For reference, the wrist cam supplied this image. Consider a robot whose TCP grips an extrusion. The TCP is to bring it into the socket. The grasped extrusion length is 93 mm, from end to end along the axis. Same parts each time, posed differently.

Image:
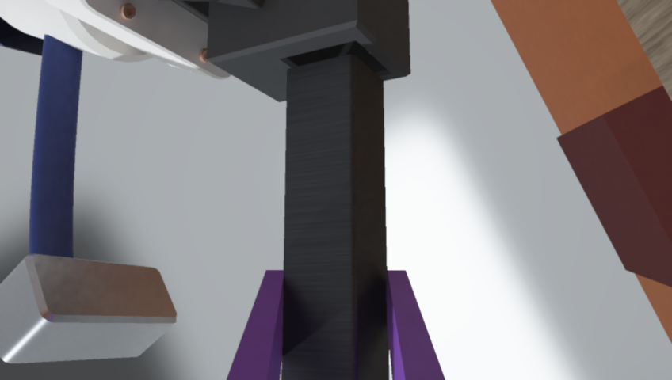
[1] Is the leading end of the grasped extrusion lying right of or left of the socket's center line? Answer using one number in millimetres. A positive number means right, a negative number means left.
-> -0.3
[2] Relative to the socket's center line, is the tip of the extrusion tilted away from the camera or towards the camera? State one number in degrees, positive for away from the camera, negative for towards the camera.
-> 0
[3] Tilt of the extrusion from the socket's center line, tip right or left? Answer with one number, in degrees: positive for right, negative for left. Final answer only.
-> 0
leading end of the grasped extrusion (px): x=336, y=75

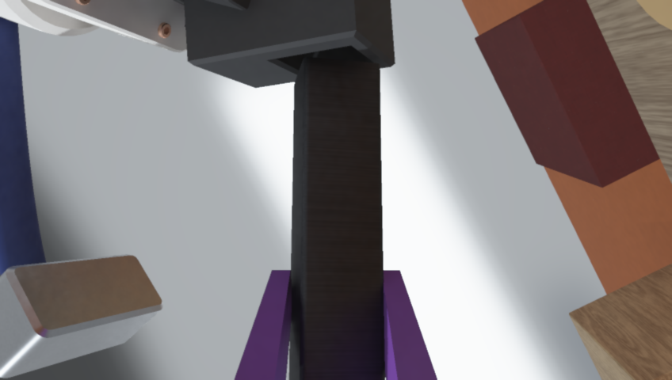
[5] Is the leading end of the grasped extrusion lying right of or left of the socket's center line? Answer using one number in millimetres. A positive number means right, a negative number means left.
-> 2.5
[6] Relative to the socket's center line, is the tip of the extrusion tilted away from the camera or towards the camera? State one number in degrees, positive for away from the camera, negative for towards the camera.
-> 10
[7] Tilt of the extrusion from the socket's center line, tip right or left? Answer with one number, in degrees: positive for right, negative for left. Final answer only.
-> 4
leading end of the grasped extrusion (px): x=335, y=75

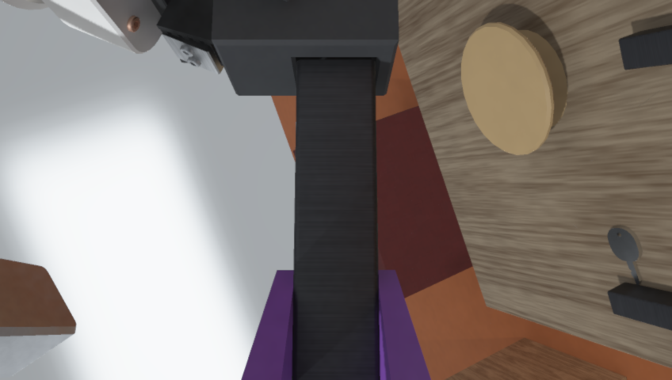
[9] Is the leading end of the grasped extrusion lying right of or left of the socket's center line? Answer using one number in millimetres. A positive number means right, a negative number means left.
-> 0.0
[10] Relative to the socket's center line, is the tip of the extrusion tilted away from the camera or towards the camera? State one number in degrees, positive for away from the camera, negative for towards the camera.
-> 0
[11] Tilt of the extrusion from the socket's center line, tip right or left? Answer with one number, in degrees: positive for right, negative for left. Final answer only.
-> 0
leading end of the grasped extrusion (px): x=336, y=75

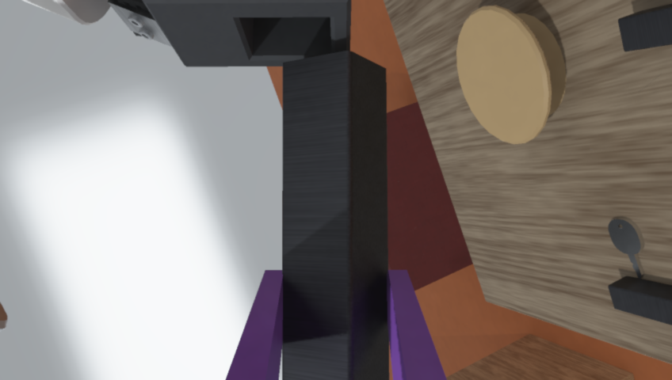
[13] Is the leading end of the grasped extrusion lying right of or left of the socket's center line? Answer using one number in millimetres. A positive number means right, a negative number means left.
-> 11.7
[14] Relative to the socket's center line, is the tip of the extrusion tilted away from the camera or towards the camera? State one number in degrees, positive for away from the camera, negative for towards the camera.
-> -9
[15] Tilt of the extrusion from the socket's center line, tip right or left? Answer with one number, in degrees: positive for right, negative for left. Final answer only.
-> -1
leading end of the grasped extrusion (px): x=335, y=66

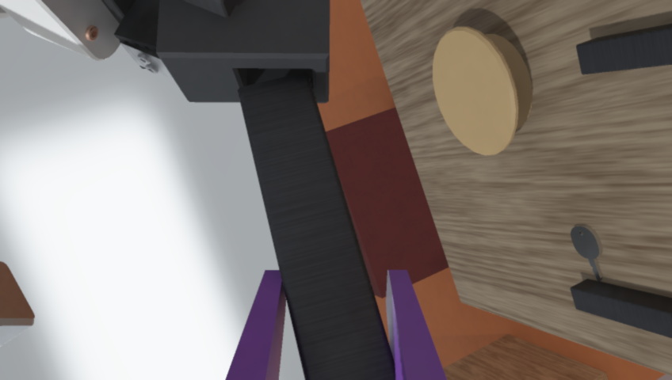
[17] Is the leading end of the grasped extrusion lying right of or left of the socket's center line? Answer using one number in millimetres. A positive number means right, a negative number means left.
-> 0.0
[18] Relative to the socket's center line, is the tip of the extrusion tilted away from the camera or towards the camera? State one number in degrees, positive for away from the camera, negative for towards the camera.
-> 14
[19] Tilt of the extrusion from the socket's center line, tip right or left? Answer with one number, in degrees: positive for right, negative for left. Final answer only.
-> -14
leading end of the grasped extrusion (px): x=277, y=99

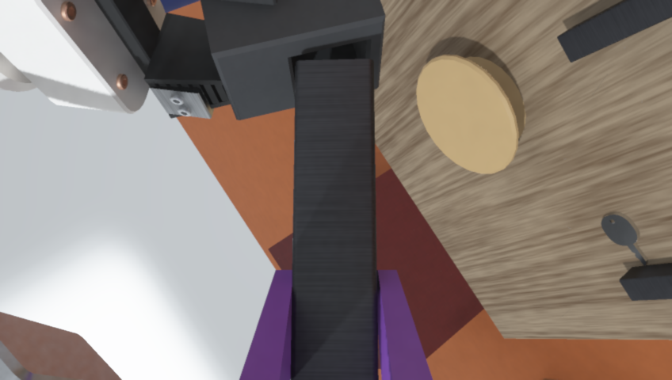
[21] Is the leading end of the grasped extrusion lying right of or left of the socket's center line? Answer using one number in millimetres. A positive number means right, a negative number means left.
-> 1.2
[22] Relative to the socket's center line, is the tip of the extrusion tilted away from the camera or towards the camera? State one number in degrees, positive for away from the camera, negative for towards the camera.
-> -7
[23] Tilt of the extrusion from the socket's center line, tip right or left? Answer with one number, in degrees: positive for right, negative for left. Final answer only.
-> 15
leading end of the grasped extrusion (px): x=336, y=75

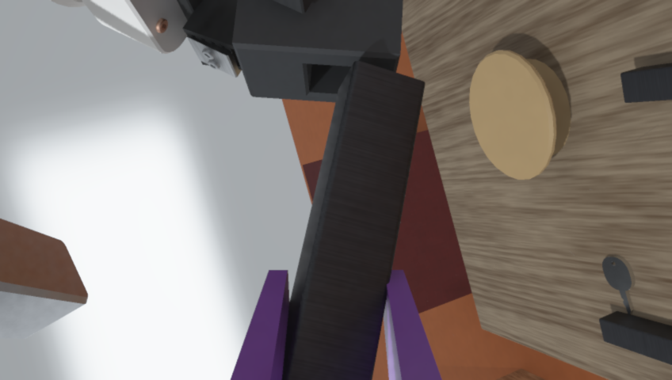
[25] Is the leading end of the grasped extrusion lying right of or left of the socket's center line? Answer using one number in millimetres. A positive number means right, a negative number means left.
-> 10.8
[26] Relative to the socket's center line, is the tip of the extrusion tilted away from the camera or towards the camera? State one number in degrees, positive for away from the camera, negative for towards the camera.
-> 4
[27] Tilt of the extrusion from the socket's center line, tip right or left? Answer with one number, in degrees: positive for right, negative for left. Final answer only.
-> 8
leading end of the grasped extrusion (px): x=380, y=87

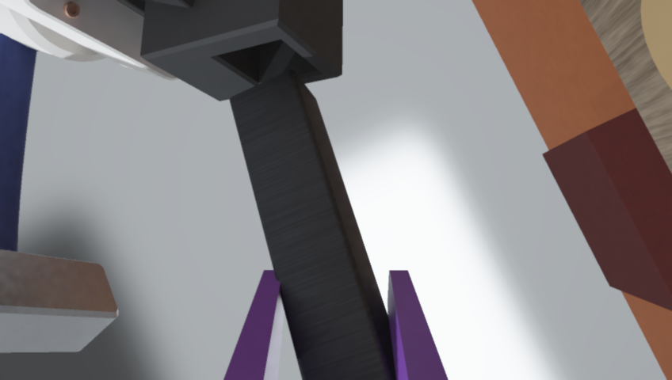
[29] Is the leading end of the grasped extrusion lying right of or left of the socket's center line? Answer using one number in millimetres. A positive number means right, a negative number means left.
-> 2.1
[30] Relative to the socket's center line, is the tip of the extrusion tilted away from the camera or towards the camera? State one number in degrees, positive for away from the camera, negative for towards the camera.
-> 12
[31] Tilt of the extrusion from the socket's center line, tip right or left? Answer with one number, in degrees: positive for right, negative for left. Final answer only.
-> -16
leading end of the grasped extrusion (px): x=274, y=99
